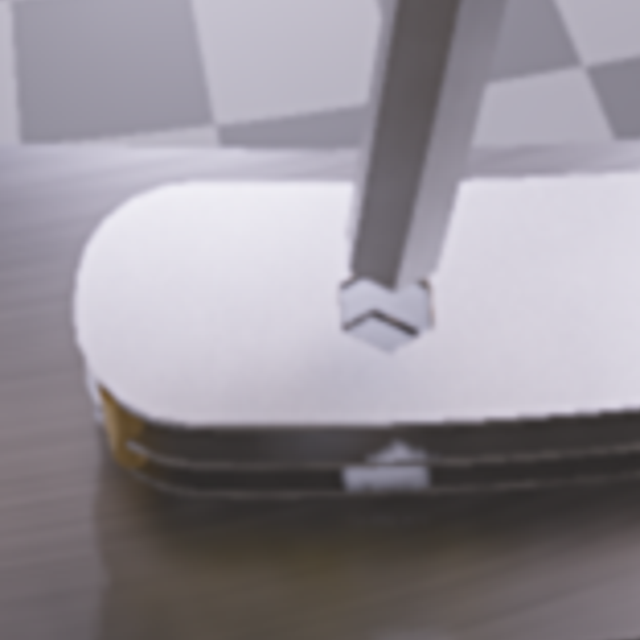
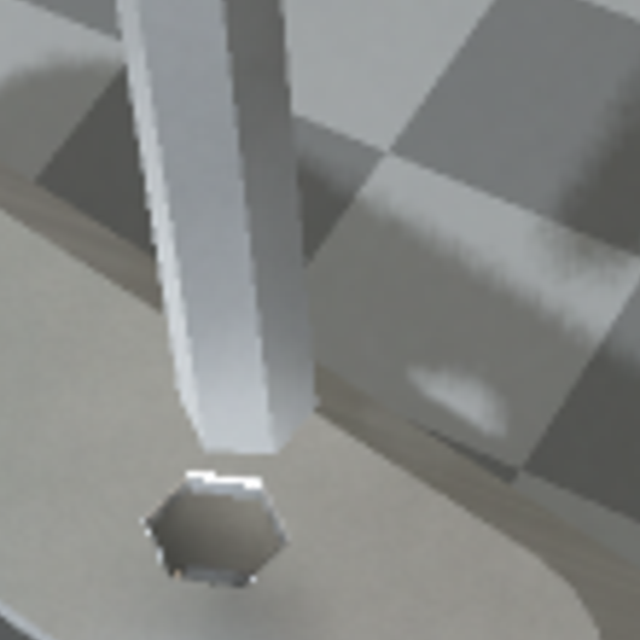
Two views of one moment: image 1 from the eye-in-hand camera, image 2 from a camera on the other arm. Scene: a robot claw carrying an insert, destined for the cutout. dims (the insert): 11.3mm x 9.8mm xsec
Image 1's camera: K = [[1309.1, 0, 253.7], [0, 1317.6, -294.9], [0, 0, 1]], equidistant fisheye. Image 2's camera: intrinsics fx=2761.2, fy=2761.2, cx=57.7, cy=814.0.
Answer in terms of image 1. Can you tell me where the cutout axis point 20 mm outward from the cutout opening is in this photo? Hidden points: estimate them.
(403, 224)

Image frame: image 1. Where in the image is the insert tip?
(390, 251)

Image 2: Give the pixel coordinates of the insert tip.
(248, 402)

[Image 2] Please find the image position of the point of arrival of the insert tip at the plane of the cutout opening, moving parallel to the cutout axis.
(240, 523)

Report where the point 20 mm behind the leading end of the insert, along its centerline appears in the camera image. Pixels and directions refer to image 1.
(416, 134)

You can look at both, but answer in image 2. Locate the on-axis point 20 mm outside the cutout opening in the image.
(224, 385)

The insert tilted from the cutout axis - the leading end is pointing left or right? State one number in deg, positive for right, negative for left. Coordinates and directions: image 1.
-1

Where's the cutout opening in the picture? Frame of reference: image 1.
(386, 305)

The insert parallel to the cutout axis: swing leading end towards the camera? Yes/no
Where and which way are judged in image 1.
No

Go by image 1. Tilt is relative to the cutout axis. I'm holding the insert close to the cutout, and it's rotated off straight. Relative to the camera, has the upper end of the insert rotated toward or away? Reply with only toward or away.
away

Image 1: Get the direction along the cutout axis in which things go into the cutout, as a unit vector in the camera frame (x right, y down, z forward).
[-0.01, 0.79, 0.61]

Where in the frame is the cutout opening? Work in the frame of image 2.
(216, 529)

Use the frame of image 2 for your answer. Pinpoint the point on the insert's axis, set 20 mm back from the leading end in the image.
(229, 252)

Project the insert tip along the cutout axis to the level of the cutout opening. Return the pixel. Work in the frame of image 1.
(377, 318)

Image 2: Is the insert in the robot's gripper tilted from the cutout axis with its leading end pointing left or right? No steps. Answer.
Right

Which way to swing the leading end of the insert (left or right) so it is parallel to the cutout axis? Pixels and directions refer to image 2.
Left
